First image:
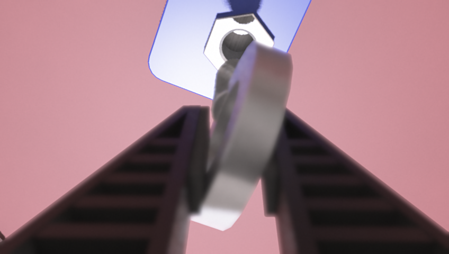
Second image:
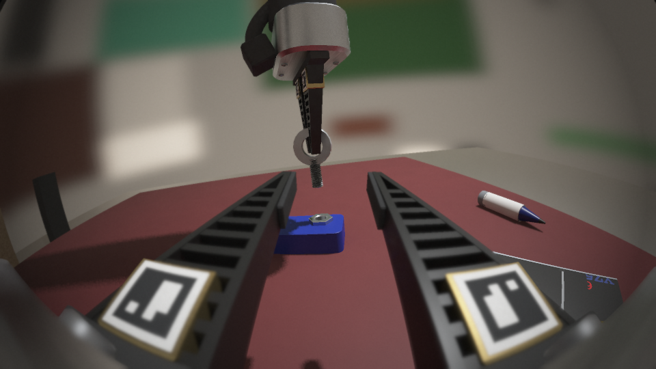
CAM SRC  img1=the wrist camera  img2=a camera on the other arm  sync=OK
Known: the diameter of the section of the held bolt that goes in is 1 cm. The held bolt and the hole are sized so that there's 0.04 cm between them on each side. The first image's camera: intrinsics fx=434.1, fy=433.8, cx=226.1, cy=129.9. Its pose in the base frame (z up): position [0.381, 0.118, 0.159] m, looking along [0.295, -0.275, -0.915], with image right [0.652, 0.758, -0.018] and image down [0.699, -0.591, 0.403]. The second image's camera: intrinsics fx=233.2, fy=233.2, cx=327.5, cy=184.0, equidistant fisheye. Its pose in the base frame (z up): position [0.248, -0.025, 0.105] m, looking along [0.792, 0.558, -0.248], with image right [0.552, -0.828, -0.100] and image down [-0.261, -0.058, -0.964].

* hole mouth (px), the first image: (238, 48)
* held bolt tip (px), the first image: (235, 77)
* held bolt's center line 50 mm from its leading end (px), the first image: (236, 172)
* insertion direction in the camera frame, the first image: [0.02, -0.40, 0.92]
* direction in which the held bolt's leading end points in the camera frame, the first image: [0.01, -0.39, 0.92]
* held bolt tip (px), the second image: (317, 186)
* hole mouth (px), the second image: (320, 217)
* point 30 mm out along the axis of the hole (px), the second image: (316, 186)
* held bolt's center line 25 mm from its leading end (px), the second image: (314, 158)
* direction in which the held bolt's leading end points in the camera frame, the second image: [0.12, 0.96, 0.25]
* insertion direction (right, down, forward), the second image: [0.10, 0.96, 0.25]
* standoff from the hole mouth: 30 mm
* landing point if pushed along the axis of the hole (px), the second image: (321, 217)
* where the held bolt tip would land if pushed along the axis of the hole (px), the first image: (235, 49)
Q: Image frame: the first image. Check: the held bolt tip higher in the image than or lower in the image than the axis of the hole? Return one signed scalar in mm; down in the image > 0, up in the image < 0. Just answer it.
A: 0
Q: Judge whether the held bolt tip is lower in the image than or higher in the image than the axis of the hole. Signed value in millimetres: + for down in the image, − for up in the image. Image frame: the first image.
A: 0
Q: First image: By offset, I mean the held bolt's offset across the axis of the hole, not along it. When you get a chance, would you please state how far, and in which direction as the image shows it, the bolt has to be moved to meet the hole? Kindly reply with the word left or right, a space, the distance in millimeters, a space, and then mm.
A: right 1 mm
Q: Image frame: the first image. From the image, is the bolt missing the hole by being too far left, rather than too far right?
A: Yes
